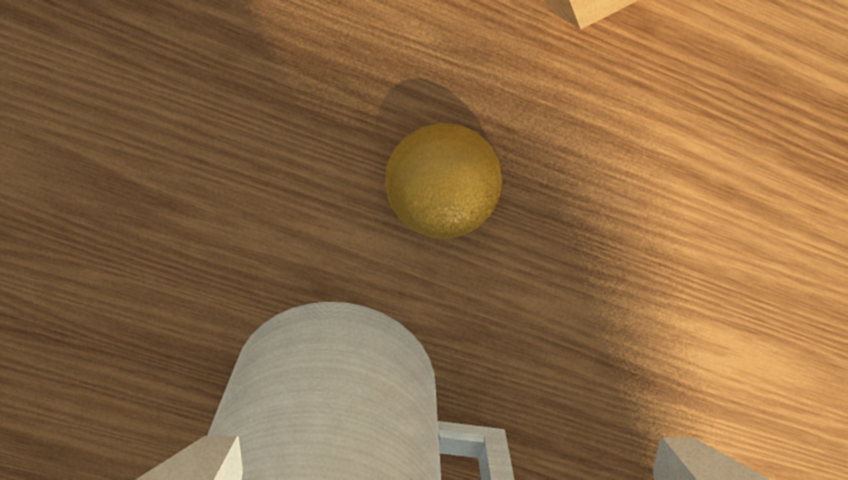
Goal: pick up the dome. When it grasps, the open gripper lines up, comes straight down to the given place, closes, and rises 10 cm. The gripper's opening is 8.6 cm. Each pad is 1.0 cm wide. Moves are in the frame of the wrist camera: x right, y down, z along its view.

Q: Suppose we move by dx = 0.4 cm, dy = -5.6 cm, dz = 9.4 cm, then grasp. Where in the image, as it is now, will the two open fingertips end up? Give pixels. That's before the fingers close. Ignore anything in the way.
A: [328, 203] and [575, 206]

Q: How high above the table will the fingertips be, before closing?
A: 1.8 cm

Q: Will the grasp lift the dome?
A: No.

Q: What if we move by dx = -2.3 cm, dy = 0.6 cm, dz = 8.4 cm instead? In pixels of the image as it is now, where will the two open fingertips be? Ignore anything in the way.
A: [240, 390] and [499, 391]

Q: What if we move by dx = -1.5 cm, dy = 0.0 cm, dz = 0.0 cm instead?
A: [168, 453] and [585, 454]
